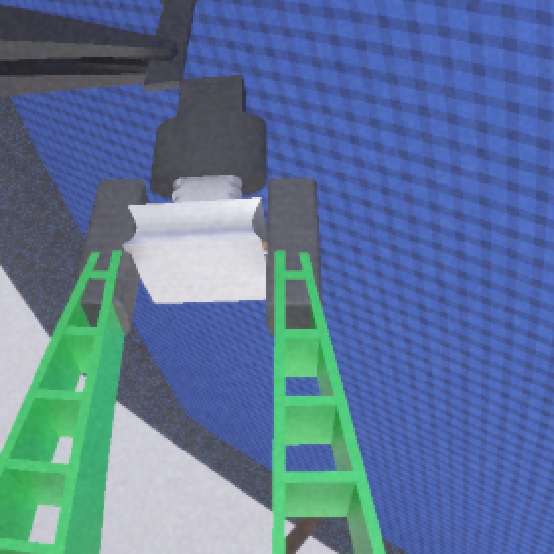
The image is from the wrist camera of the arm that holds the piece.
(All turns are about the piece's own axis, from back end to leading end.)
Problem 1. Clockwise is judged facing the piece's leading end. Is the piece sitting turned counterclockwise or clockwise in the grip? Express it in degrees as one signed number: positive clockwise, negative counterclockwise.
+4

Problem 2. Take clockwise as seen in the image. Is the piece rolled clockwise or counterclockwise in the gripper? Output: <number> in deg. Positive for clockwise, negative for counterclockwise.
-4
